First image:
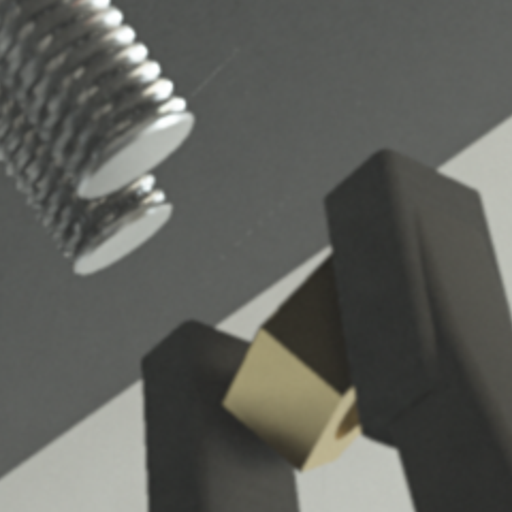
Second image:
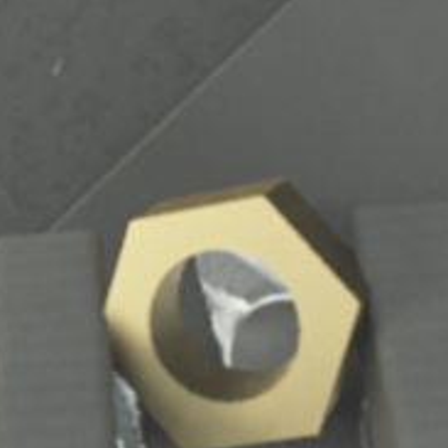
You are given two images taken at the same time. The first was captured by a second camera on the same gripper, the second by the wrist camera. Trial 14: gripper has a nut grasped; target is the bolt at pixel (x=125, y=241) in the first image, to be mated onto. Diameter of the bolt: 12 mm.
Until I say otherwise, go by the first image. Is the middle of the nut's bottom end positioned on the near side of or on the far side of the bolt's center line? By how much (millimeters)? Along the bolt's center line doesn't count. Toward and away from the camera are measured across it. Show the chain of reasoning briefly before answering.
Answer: The first image: leading end at x=296, y=322, bolt at x=125, y=241
The second image: leading end at x=248, y=298, bolt at x=286, y=354
Let g be the gap along the axis, d the offset away from the first image's camera, and s the offset to the right in the first image
s ≈ 9.4 mm
In the first image it looks 16.2 mm out along the axis: 0.98 g + 0.2 d - 0.01 s = 16.2
In the second image it looks -1.1 mm across the axis (right is positive): 0.84 d - 0.55 s = -1.1
Solving: g = 15.6 mm, d = 4.8 mm
=> Far side, 4.8 mm
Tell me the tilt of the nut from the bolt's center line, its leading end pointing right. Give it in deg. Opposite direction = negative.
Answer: -14
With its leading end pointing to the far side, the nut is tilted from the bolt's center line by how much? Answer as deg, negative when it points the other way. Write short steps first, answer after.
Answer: If it were straight, the nut would be seen about 85° from end-on
It's seen about 76° from end-on
Its rear end leans 85 - 76 = 9° to the near side, so its leading end points to the far side
=> 9
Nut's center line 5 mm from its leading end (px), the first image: x=335, y=355
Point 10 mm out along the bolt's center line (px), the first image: x=182, y=325
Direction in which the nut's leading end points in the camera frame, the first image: [-0.71, -0.57, 0.41]
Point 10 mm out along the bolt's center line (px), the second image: x=299, y=385
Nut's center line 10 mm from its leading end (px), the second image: x=223, y=325
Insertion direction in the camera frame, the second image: [0.03, -0.09, 1.00]
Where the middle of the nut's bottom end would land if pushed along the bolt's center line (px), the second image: x=233, y=259
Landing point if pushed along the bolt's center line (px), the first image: x=206, y=196
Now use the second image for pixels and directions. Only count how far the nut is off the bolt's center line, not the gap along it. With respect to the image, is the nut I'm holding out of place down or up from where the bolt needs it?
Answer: up
